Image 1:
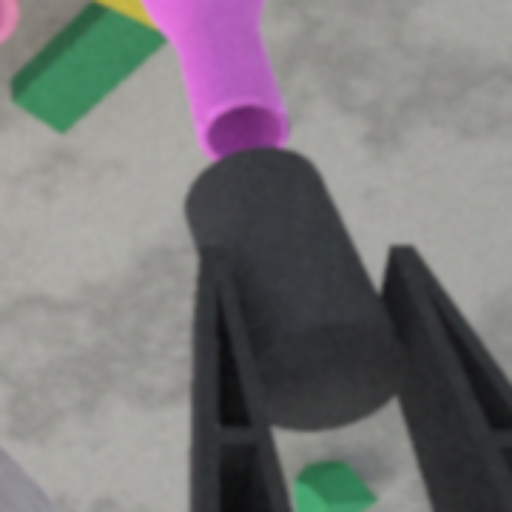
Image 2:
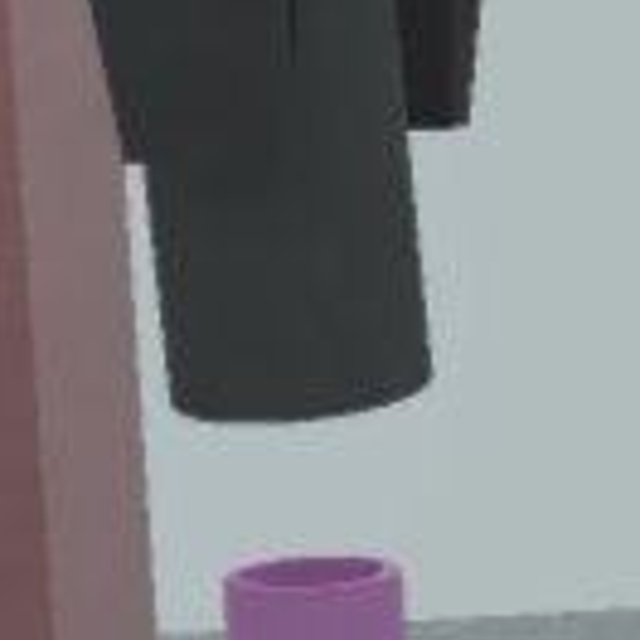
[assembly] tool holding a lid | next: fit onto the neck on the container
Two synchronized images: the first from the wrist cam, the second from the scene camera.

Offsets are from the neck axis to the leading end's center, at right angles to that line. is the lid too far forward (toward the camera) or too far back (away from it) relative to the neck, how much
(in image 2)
too far back, 1 mm

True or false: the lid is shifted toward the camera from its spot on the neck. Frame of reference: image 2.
False
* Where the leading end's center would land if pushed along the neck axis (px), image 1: [236, 137]
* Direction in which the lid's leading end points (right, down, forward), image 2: [0.12, 0.97, 0.20]
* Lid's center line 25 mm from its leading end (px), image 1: [317, 358]
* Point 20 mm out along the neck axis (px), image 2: [292, 267]

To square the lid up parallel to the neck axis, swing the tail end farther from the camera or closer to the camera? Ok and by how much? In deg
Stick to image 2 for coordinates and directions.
Farther, 5°

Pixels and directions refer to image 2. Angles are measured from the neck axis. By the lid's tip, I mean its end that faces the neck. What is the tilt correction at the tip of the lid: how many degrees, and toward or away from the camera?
5° toward the camera
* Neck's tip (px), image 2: [311, 571]
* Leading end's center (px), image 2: [301, 392]
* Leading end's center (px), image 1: [253, 198]
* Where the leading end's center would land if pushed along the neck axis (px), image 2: [313, 568]
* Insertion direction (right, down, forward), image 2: [0.07, 0.99, 0.12]
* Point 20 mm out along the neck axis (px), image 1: [274, 244]
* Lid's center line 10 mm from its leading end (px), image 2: [285, 242]
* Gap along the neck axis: 1.2 cm
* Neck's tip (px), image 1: [244, 134]
